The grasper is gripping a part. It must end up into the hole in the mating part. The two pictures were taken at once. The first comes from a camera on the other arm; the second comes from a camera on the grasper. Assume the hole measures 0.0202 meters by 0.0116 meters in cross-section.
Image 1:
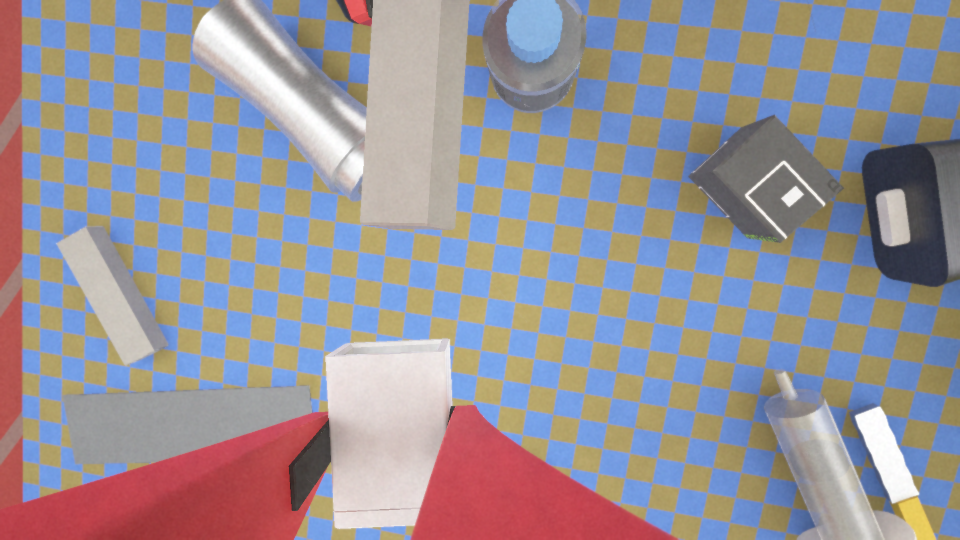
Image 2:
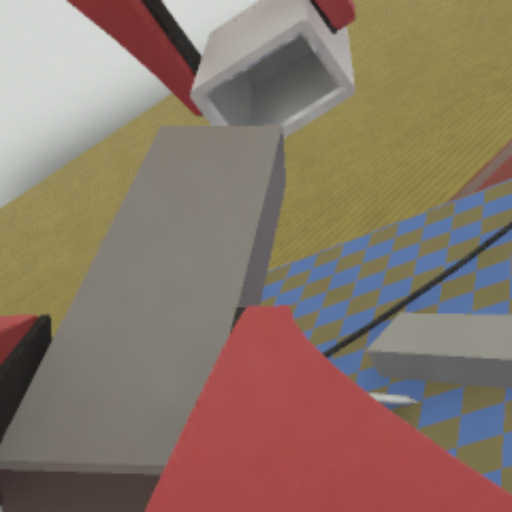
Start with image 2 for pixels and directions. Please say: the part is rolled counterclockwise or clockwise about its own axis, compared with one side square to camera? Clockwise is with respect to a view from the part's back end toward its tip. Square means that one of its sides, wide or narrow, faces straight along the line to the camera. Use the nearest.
counterclockwise

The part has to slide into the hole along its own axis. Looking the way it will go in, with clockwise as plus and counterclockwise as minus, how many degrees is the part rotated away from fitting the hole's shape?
+31°

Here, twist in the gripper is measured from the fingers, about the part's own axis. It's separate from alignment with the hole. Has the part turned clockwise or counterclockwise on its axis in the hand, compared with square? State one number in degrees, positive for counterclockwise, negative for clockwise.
0

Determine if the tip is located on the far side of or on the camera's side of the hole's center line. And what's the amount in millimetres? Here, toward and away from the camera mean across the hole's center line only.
1.0 mm to the far side

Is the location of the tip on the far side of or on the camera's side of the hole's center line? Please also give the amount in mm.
1.0 mm to the far side

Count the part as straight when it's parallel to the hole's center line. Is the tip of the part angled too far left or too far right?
Too far right

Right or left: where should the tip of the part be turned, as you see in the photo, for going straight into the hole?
left

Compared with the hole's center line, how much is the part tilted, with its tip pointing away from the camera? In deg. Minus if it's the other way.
-5

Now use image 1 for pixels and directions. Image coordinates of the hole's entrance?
[391, 347]

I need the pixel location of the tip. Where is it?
[407, 227]

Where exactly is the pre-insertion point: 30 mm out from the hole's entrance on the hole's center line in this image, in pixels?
[384, 212]

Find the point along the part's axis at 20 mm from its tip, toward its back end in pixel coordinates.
[412, 134]

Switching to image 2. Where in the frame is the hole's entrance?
[272, 92]

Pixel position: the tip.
[224, 153]

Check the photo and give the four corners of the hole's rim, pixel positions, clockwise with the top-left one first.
[206, 97], [302, 35], [339, 88], [244, 148]

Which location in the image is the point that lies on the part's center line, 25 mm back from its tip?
[192, 244]

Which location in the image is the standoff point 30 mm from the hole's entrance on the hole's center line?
[265, 163]

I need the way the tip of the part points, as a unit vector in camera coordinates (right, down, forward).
[0.09, -0.34, 0.93]

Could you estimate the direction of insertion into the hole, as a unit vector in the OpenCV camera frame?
[0.01, -0.28, 0.96]

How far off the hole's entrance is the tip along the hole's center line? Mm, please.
26.2 mm

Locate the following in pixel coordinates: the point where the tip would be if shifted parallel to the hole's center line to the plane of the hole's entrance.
[236, 92]

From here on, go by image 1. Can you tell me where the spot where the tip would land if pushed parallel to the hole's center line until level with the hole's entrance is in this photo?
[413, 349]
